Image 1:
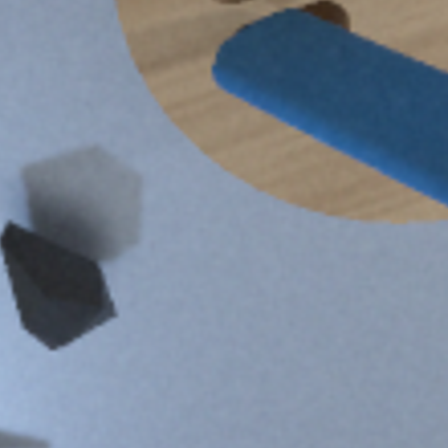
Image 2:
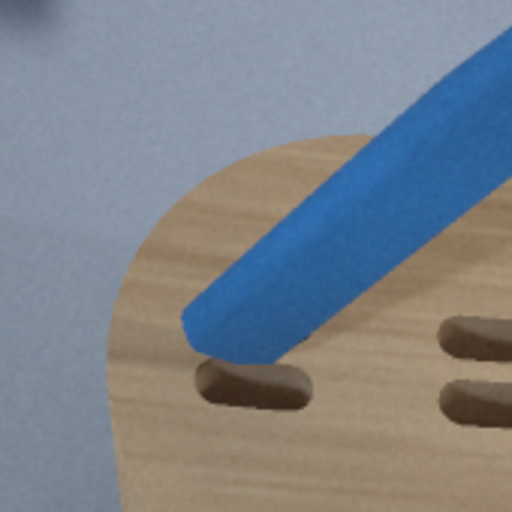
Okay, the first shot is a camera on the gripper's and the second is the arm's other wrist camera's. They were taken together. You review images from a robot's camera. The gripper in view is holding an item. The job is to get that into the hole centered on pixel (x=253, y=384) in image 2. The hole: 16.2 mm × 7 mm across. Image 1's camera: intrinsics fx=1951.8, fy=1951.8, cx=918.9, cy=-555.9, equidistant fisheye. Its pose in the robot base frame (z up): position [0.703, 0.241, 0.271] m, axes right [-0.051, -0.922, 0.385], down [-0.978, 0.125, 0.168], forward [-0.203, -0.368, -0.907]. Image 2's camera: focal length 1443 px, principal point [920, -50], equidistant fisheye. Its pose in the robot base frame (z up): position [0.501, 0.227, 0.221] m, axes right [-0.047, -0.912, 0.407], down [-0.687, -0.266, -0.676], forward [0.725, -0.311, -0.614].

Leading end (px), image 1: [246, 41]
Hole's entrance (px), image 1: [290, 36]
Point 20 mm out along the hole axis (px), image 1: [306, 111]
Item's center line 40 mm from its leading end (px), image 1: [423, 126]
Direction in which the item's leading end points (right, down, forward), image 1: [-0.74, 0.01, 0.67]
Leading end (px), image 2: [217, 346]
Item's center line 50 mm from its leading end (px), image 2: [436, 162]
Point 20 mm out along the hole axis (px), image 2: [260, 310]
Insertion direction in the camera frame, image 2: [-0.41, 0.68, 0.61]
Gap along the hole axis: 3.7 mm
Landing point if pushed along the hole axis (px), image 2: [216, 359]
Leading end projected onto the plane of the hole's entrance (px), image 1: [244, 28]
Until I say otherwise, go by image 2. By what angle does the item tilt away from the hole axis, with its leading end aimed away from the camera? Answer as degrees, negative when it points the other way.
-2.2
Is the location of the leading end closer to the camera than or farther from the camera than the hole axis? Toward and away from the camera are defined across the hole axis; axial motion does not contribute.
Farther
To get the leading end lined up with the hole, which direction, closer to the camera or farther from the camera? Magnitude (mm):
Closer, 3.0 mm
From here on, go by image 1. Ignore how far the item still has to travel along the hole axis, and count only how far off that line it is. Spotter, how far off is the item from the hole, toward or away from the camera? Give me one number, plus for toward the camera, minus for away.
+2.1 mm
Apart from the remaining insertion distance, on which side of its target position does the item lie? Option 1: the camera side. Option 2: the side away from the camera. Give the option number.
1
